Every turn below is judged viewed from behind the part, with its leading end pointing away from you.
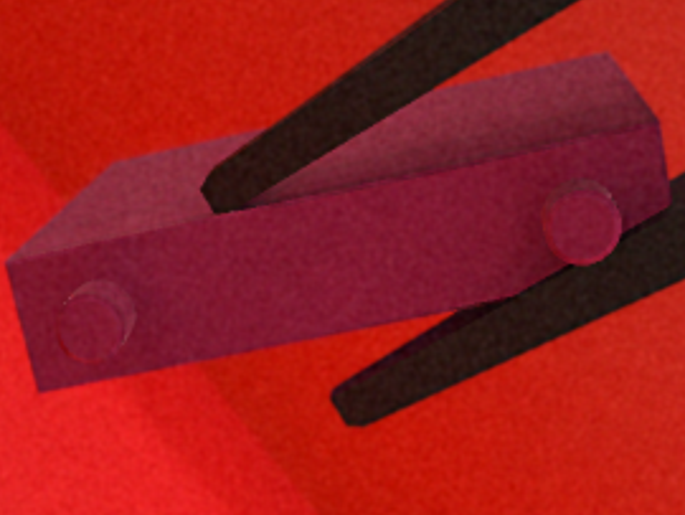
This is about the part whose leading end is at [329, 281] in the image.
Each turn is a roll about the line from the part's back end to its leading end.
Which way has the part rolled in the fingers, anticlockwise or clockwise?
anticlockwise

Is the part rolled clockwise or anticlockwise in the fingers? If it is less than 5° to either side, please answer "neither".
anticlockwise

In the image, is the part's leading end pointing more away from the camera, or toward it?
toward
